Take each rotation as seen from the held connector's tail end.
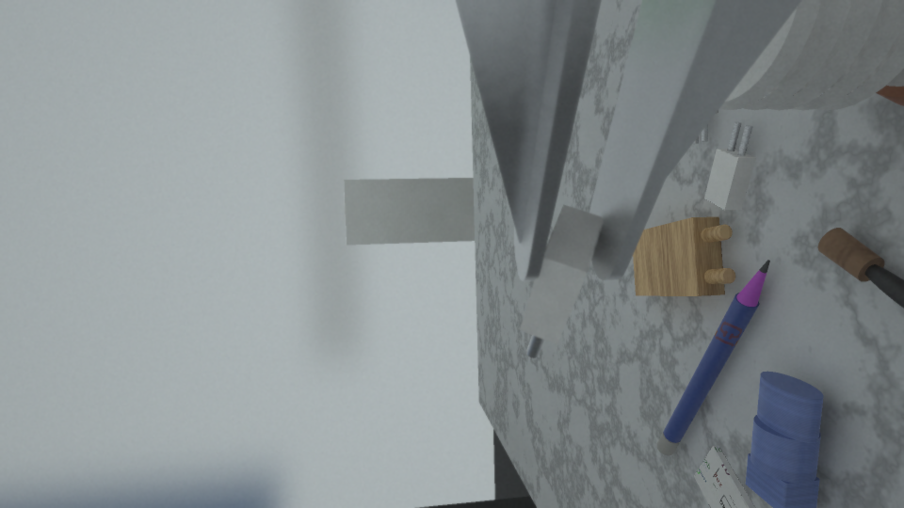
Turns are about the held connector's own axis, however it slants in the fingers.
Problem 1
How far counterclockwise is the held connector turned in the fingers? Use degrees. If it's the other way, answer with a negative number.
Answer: -24
